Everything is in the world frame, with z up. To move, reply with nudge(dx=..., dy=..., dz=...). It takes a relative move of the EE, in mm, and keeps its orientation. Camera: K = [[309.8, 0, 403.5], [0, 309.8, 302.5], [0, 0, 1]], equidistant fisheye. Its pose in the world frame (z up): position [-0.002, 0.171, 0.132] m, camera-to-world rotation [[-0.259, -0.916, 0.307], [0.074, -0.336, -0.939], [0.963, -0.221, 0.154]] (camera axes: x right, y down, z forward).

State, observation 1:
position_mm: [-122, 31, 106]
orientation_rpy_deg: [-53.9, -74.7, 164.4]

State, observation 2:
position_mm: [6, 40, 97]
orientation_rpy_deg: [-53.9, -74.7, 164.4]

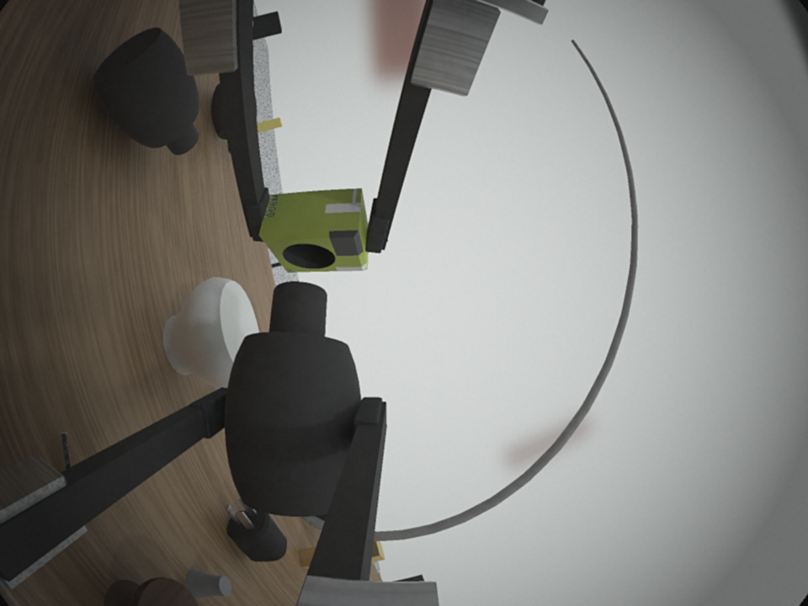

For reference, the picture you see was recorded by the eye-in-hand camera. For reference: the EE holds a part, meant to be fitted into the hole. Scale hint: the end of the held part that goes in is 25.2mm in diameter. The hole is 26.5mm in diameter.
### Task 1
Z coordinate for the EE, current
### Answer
97

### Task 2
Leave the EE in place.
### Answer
nudge(dx=0, dy=0, dz=0)
